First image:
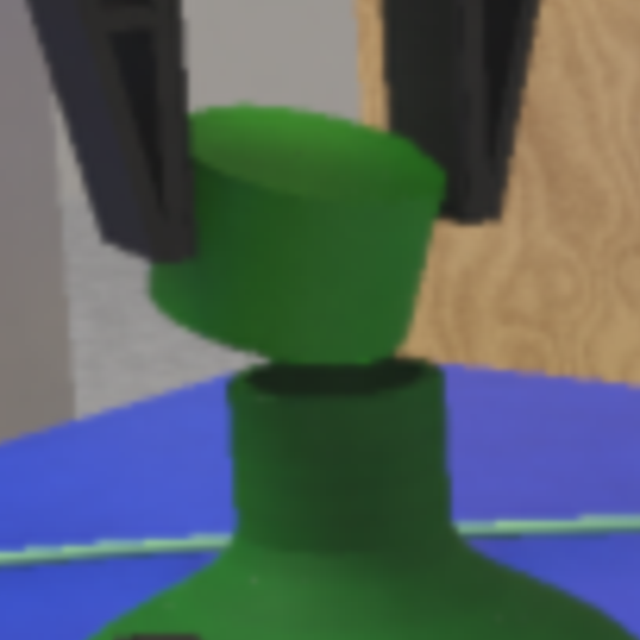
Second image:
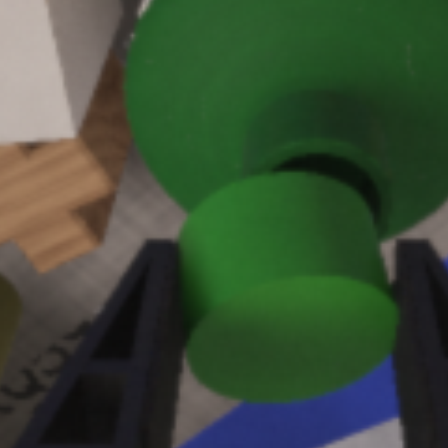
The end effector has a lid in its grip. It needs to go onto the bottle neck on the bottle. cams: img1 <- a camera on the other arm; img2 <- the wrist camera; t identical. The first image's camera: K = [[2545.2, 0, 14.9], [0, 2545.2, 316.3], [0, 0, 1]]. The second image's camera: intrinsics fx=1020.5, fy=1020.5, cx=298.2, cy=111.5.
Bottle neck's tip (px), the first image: [334, 374]
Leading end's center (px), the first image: [277, 309]
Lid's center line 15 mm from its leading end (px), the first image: [304, 176]
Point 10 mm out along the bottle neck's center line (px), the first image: [330, 282]
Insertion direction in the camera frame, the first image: [0.08, 0.98, 0.19]
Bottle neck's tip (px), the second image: [317, 208]
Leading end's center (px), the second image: [275, 239]
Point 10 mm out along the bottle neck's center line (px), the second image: [318, 247]
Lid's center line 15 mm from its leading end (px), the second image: [291, 326]
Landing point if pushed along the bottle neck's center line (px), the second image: [275, 209]
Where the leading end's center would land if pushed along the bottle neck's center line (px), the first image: [281, 382]
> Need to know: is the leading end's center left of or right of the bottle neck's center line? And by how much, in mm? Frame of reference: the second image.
Left, 6.2 mm
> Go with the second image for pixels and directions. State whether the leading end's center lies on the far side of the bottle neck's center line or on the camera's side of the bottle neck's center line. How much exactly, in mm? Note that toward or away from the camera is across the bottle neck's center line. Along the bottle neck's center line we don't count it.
0.0 mm
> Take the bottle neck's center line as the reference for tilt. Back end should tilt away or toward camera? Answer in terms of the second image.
toward
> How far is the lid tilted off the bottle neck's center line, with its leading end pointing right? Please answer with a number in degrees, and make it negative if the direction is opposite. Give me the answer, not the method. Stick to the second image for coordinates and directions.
-8.5
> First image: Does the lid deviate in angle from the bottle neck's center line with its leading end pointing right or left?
Left
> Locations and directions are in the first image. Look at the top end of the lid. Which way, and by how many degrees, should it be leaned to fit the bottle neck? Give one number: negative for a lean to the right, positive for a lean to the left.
+13.8°
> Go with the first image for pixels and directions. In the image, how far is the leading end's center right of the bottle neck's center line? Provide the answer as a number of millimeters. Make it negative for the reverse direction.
-5.7
